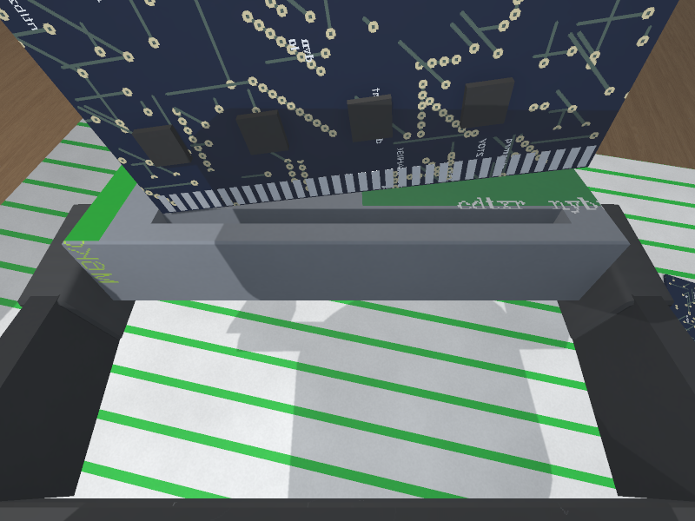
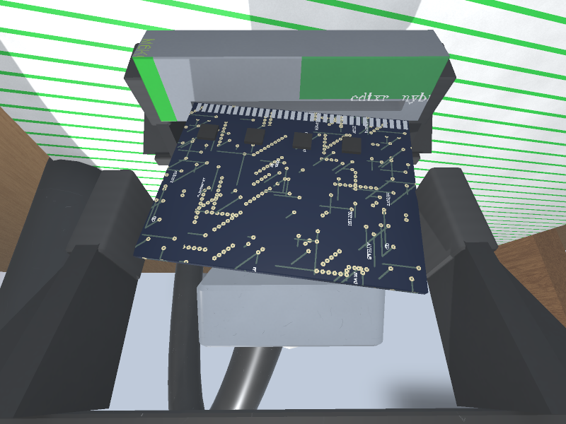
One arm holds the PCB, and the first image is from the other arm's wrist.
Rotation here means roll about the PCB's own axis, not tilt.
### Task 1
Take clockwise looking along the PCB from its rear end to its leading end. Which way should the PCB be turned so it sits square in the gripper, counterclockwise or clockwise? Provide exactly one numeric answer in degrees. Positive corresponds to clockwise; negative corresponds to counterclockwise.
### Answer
0
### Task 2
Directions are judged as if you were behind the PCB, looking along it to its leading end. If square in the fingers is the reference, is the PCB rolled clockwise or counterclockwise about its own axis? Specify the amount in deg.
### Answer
0°
